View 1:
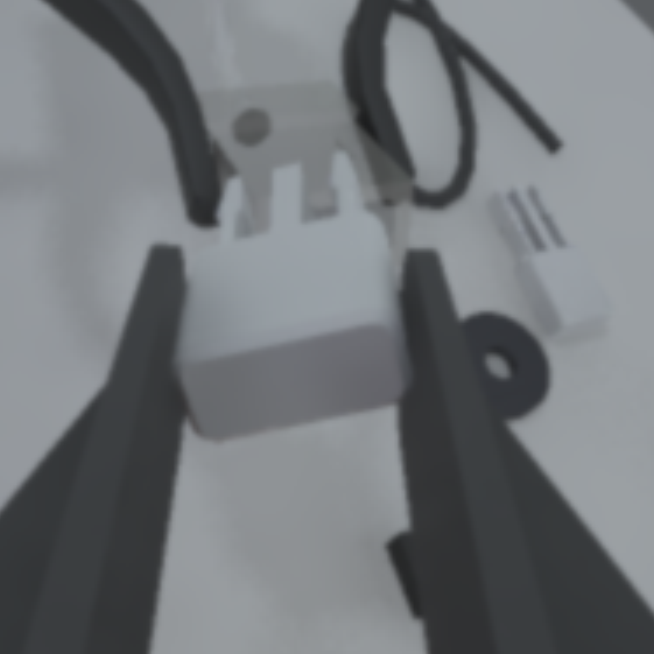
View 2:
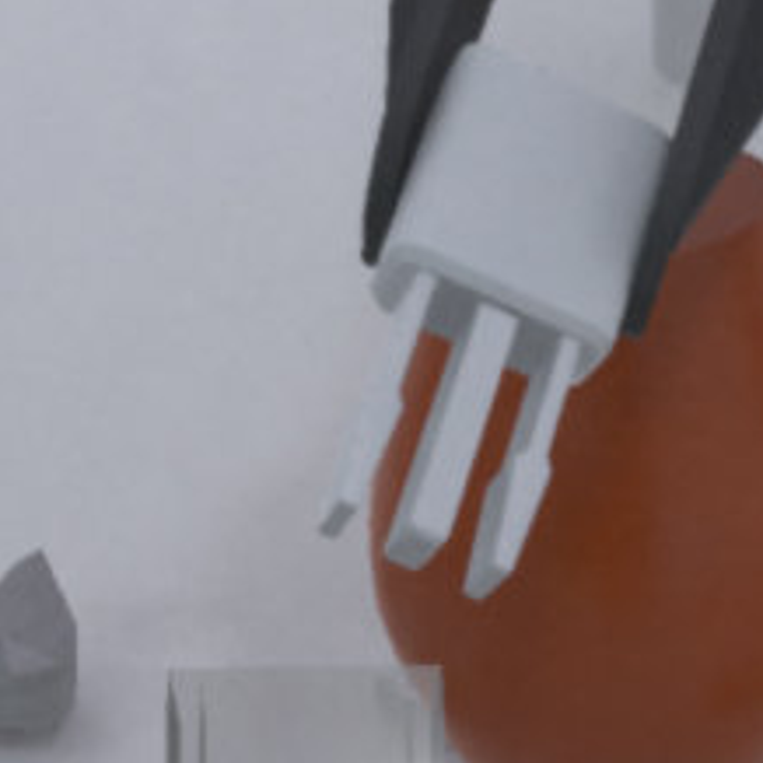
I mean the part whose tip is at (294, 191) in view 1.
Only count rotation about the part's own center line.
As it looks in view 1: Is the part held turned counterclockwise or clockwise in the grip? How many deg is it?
15° counterclockwise
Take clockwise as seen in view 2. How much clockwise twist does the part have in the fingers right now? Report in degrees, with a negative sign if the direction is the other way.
15
